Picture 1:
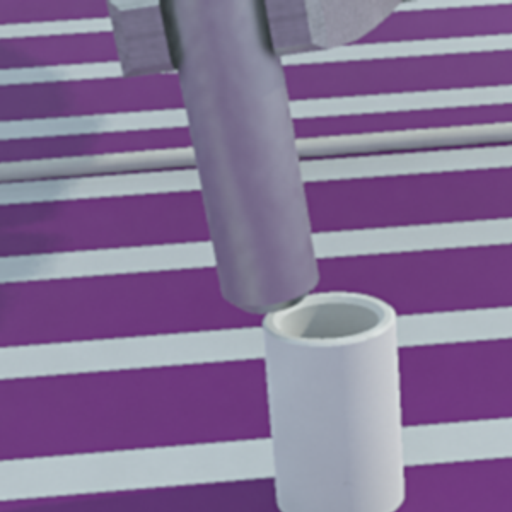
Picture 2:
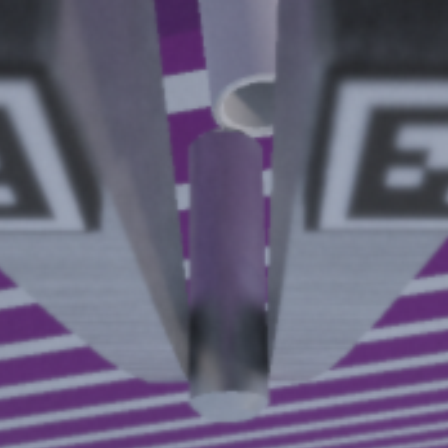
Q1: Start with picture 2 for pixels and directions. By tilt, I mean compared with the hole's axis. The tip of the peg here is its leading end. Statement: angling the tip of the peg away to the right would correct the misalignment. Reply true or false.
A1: false
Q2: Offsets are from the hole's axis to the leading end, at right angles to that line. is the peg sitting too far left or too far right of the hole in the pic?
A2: too far left
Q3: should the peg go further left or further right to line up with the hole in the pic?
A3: further right
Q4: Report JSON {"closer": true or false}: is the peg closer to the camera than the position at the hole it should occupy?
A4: {"closer": false}
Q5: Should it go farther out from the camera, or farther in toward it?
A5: Farther in toward the camera, 2.4 mm.
